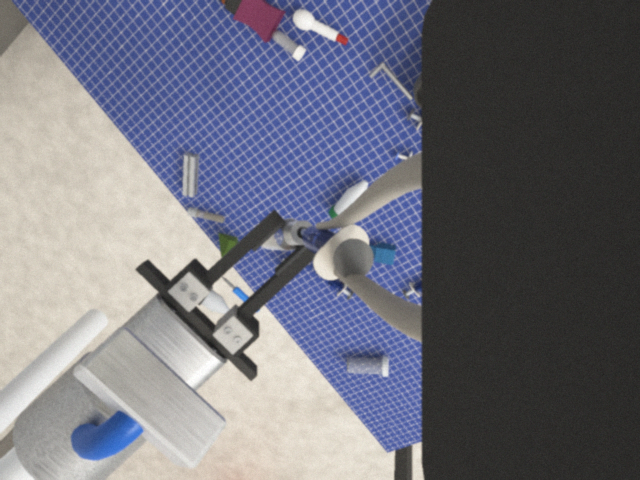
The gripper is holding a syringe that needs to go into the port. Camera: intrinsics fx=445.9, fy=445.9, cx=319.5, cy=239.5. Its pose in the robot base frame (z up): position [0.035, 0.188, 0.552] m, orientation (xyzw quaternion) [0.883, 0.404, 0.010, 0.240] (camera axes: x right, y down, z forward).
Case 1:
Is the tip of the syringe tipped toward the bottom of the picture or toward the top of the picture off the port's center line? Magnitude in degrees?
Up, 9°
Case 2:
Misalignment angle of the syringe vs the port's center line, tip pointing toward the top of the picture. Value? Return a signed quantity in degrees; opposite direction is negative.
9
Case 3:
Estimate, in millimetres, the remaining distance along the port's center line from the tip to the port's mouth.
Unclear when looking along the axis: probably 0 to 22 mm. A side view would settle it.
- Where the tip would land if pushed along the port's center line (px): (300,232)
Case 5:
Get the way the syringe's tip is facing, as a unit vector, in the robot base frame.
[-0.06, -0.51, -0.86]
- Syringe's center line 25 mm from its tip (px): (315,238)
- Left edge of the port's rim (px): (296,232)
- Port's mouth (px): (303,232)
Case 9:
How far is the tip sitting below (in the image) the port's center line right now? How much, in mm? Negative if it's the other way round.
0.0
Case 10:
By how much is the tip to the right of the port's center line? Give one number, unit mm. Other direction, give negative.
-1.3
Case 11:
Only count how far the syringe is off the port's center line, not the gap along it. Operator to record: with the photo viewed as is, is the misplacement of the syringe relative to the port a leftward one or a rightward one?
Leftward
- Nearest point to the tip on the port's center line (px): (306,232)
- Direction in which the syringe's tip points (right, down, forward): [-0.25, -0.14, 0.96]
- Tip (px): (303,232)
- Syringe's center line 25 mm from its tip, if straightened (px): (315,230)
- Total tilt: 9°
